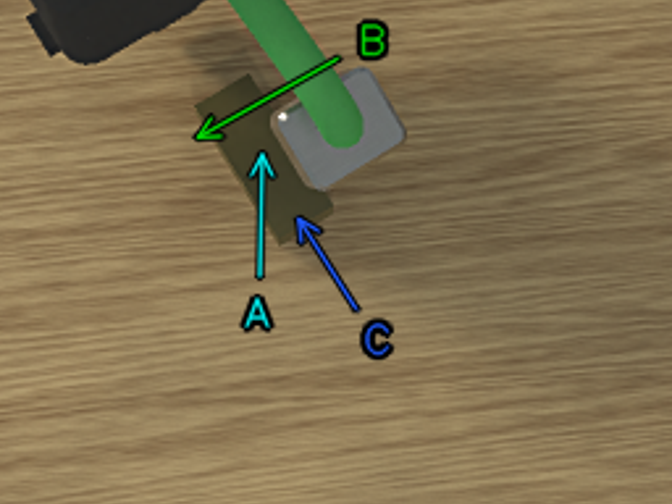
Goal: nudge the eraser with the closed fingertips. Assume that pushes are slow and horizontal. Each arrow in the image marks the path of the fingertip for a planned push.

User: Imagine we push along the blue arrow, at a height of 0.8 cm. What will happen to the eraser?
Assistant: It slides along with almost no turn.
